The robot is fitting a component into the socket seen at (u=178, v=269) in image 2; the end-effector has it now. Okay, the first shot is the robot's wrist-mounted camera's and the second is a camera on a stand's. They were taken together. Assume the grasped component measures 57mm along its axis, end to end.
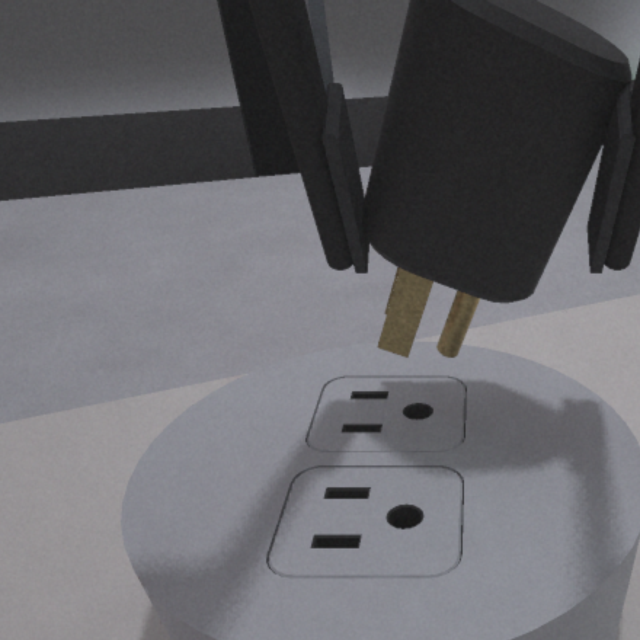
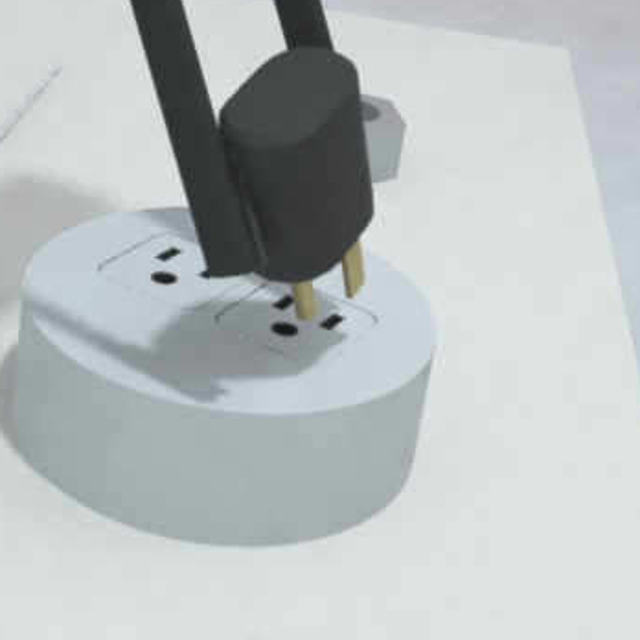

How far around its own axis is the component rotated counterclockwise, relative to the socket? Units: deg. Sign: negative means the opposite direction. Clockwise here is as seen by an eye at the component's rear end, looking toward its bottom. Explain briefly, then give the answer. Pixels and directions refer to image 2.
Across its bottom, its midline runs from (292, 288) to (347, 306)
Matched to the socket, that would run from (292, 288) to (347, 306)
So it's rolled about 0°
Answer: 0
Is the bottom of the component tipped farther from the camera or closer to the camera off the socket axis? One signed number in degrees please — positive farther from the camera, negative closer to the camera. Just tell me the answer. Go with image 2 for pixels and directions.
16
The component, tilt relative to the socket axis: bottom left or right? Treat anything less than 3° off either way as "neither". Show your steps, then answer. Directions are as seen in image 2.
Bottom at (319, 297)
50 mm back along its center line: (291, 117)
If it were straight, that would be at (353, 87)
The difference has a component of 58.8 px left
At about 4.83 px/mm, that's 58.8 / 4.83 = 12.2 mm
Its rear end leans asin(12.2 / 50) = 14° that way, so its bottom points right
Answer: Right
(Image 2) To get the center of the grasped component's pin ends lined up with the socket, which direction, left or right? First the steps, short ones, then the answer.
Bottom at (319, 297), socket at (178, 269)
Gap along the axis ≈ 11.4 mm
Pushed straight in, it lands at (312, 342)
Its miss has a component of 143.2 px right
Scale that way ≈ 4.29 px/mm
Offset = 143.2 / 4.29 = 33.4 mm
Answer: Left
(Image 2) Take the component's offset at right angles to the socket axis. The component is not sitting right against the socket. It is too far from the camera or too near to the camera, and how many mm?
Too near to the camera, by 25.5 mm.
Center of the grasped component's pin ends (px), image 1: (419, 342)
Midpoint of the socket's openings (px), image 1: (371, 516)
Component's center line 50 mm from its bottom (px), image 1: (515, 66)
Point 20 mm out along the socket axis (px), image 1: (356, 417)
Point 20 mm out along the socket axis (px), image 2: (187, 194)
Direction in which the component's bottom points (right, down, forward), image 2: [0.15, 0.82, 0.56]
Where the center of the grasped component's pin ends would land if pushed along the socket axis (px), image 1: (423, 392)
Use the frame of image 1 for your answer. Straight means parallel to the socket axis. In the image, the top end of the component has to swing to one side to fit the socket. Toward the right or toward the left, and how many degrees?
Toward the left, 20°
